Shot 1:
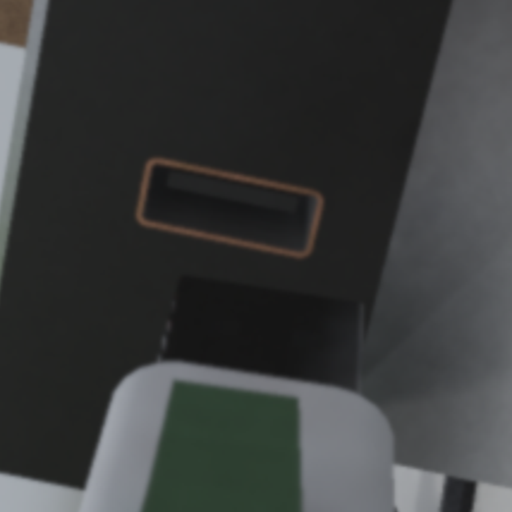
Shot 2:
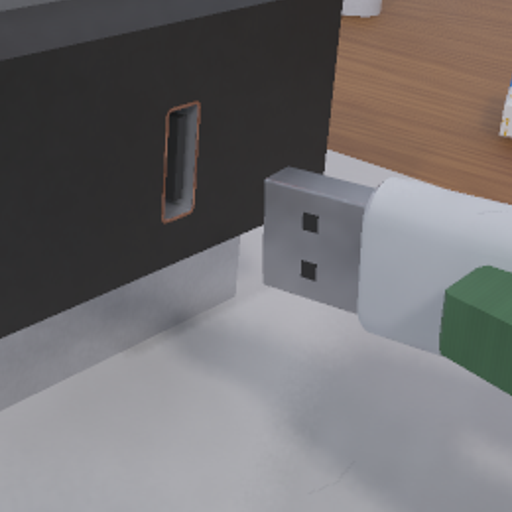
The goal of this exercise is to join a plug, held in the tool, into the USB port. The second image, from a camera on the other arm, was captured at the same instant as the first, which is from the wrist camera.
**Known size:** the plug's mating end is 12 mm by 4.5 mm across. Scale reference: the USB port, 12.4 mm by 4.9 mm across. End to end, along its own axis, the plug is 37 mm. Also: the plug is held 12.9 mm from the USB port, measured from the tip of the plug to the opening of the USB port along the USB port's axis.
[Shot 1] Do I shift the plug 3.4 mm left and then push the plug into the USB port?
No. Swing the plug's rear end 3° farther from the camera, pivoting on its tip. Twist it 4° clockwise, as seen from its rear end. Then make that move, and slide it straight in.
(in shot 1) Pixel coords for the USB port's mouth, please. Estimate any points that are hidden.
(229, 207)
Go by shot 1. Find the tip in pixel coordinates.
(267, 317)
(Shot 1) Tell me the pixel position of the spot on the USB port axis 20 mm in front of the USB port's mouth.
(204, 373)
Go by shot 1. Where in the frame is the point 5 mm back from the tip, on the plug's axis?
(261, 359)
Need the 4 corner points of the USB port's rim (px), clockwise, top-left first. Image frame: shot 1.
(152, 161), (319, 196), (305, 253), (140, 219)
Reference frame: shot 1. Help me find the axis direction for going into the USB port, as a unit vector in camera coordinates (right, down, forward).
[0.06, -0.30, 0.95]
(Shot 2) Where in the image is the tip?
(274, 225)
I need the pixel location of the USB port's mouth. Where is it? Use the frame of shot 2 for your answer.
(180, 162)
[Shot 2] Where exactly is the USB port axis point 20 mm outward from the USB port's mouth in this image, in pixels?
(334, 213)
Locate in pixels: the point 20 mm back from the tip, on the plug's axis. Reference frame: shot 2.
(451, 276)
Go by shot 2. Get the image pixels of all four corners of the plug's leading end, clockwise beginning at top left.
(262, 178), (287, 164), (284, 269), (261, 285)
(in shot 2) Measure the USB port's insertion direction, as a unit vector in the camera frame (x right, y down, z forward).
[-0.75, -0.32, 0.58]
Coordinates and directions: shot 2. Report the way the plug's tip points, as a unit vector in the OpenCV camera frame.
[-0.78, -0.27, 0.56]
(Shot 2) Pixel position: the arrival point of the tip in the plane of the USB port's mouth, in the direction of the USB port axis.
(179, 192)
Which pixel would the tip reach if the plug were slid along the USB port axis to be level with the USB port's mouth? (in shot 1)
(276, 216)
